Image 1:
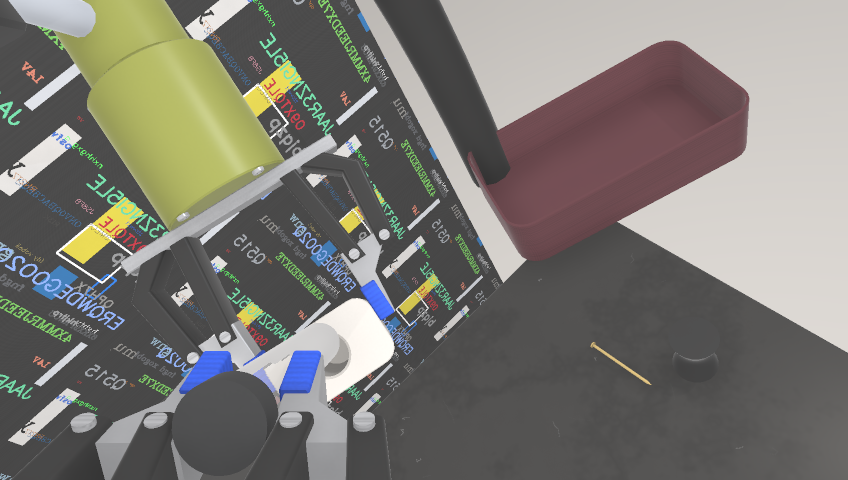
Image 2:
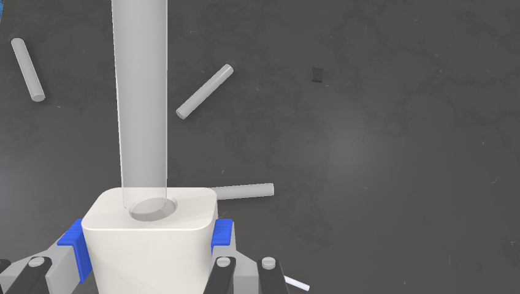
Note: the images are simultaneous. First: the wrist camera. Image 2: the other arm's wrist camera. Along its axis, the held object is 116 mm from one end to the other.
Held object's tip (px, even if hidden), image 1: (320, 342)
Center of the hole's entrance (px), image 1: (327, 355)
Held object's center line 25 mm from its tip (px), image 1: (307, 353)
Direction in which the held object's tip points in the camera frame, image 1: [0.00, 0.02, 1.00]
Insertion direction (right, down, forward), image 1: [-0.07, 0.10, 0.99]
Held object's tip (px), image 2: (145, 203)
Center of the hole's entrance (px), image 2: (153, 207)
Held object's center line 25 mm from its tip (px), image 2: (143, 143)
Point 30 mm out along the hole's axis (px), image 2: (143, 138)
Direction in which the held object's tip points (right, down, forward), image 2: [-0.10, 0.91, 0.40]
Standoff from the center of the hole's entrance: 5.9 mm
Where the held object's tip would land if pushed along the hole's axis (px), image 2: (147, 216)
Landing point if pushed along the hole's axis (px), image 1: (321, 341)

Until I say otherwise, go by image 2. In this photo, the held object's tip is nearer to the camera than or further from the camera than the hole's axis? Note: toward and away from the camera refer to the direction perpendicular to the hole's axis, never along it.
Nearer

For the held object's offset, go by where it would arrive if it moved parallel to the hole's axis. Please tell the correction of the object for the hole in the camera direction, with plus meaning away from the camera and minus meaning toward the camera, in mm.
+5.5 mm

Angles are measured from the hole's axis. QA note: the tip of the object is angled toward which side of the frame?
Left

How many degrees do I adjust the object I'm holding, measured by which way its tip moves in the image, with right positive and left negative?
6°
